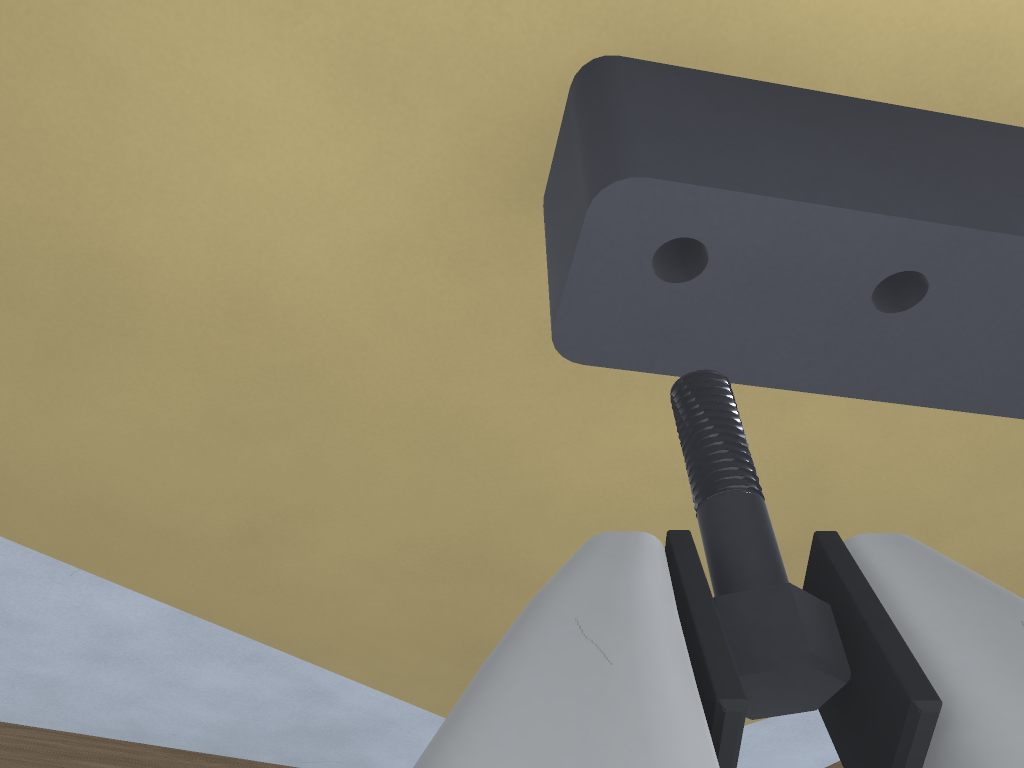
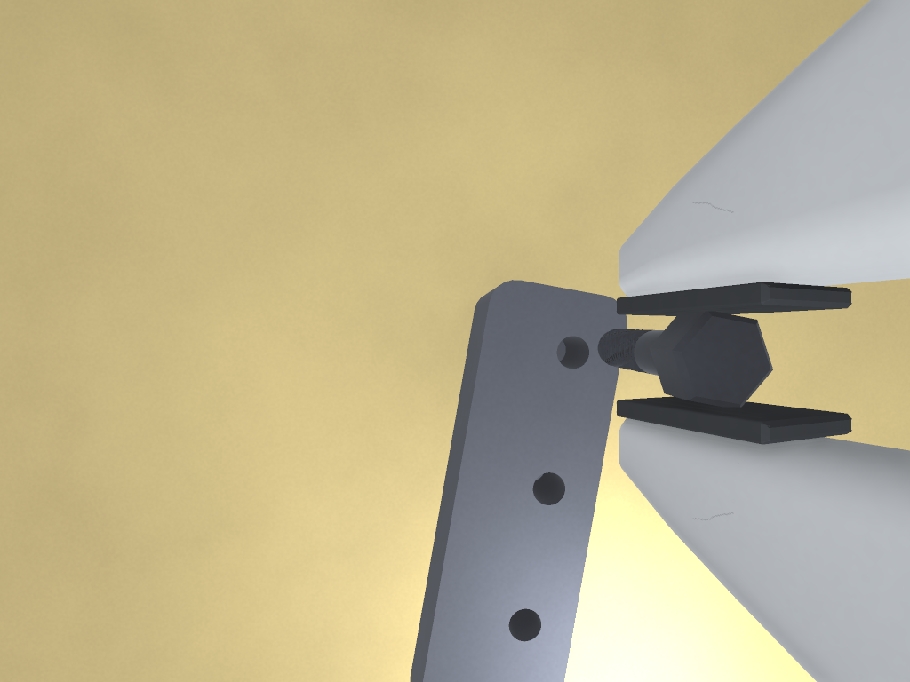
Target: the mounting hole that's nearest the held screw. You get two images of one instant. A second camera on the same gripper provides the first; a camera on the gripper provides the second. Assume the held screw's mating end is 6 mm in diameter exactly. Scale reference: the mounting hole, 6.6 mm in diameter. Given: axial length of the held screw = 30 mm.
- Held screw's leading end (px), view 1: x=699, y=389
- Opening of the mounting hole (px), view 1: x=680, y=260
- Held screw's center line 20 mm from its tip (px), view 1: x=746, y=569
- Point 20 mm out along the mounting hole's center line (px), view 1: x=711, y=383
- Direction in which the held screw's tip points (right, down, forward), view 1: [-0.02, -0.72, 0.70]
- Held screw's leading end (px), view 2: x=615, y=347
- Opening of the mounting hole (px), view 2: x=573, y=352
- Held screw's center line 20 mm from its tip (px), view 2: x=676, y=354
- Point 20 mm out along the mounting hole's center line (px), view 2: x=608, y=356
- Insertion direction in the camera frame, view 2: [-0.06, -0.01, 1.00]
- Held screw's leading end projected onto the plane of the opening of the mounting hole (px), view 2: x=575, y=344
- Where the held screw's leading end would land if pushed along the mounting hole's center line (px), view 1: x=667, y=257
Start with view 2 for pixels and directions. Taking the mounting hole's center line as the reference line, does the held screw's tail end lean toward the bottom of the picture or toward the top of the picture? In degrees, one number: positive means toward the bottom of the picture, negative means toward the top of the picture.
1
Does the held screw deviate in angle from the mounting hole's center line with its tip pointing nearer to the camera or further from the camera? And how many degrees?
0°
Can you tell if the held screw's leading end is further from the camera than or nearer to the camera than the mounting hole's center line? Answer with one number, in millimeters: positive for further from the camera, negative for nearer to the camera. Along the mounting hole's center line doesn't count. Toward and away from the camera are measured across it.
0
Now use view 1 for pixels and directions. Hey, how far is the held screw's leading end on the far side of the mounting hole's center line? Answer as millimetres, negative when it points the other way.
-1
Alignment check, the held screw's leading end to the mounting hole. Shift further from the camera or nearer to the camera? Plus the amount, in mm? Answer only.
Further, 1 mm
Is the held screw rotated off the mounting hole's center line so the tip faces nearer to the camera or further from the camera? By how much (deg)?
0°
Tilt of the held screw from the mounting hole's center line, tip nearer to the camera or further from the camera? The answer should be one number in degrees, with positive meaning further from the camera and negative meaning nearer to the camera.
0
